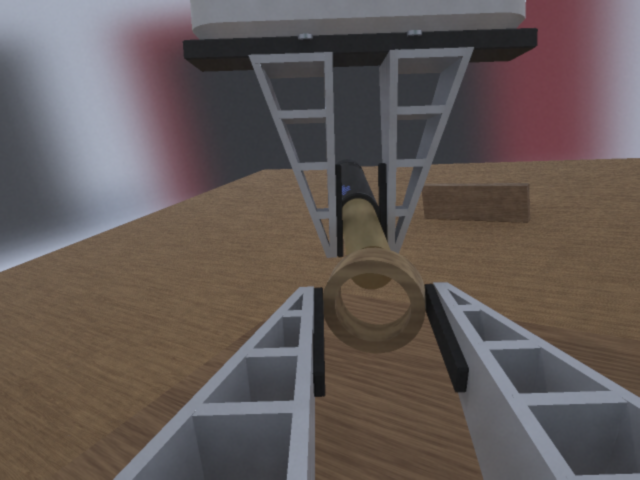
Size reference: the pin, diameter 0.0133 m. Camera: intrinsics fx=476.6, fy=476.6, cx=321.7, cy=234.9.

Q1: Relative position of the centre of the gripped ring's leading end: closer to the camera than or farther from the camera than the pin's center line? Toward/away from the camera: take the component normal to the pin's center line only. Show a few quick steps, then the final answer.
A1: Leading end at [375, 292], pin at [372, 268]
Gap along the axis ≈ 11.4 mm
Pushed straight on, it lands at [371, 275]
Its miss has a component of 6.7 px farther from the camera
Scale that way ≈ 3.26 px/mm
Offset = 6.7 / 3.26 = 2.1 mm
Answer: Farther

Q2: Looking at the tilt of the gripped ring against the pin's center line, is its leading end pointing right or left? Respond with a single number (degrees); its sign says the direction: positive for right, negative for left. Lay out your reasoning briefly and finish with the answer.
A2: Leading end at [375, 292]
10 mm back along its center line: [371, 310]
If it were straight, that would be at [380, 311]
The difference has a component of 8.4 px left
At about 4.17 px/mm, that's 8.4 / 4.17 = 2.0 mm
Its back end leans asin(2.0 / 10) = 12° that way, so its leading end points right
Answer: 12

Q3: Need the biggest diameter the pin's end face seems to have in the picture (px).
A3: 47

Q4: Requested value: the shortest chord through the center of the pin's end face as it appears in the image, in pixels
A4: 43

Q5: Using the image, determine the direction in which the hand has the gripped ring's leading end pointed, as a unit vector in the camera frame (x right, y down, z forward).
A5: [0.20, -0.32, 0.93]
